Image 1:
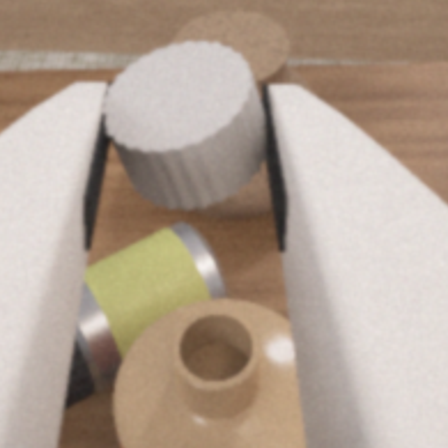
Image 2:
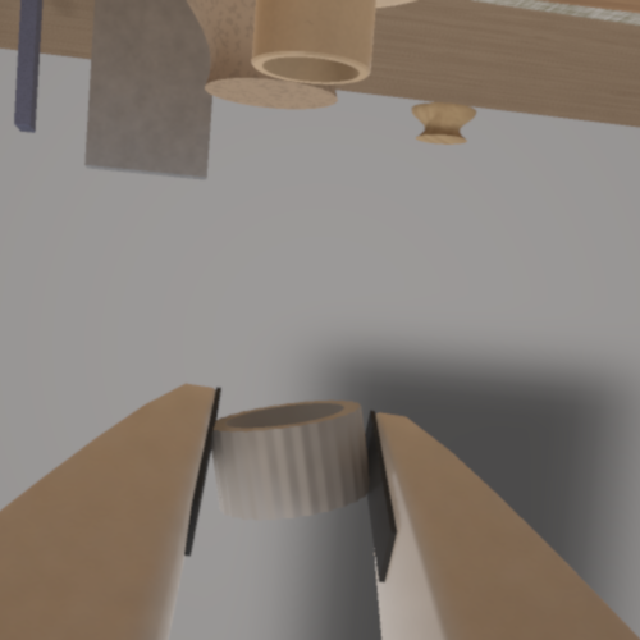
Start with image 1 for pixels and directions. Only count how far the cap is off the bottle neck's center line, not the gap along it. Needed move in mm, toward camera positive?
3 mm
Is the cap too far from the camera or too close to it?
Too far from the camera, by 3 mm.
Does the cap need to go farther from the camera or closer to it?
Closer to the camera, by 3 mm.
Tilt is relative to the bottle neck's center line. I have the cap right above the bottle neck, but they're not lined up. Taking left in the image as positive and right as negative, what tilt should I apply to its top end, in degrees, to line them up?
-12°
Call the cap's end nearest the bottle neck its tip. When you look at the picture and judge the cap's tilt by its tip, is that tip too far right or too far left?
The tip is too far right.
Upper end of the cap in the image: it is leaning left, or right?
left
